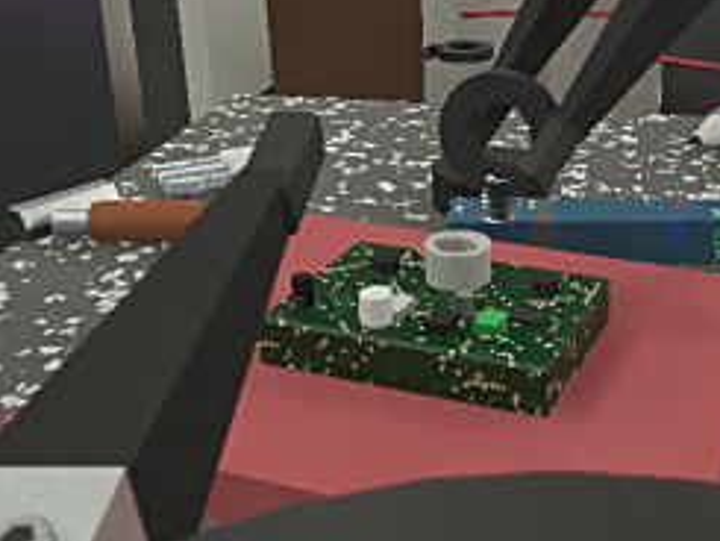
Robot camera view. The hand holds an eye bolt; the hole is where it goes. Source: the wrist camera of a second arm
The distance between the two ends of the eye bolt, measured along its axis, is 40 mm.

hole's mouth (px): (457, 243)
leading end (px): (498, 217)
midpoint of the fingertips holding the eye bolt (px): (496, 163)
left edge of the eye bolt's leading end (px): (480, 217)
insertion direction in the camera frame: [-0.02, 0.93, 0.37]
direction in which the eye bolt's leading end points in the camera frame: [-0.05, 0.93, 0.36]
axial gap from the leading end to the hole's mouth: 4 mm
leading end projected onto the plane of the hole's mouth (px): (499, 232)
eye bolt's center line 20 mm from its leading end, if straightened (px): (498, 145)
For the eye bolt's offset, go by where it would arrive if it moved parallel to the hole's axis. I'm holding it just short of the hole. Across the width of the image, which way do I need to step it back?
To the left.
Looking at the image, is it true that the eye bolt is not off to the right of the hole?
No
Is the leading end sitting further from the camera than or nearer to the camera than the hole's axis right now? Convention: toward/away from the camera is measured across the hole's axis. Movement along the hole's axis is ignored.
further
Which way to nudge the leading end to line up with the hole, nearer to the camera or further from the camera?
nearer
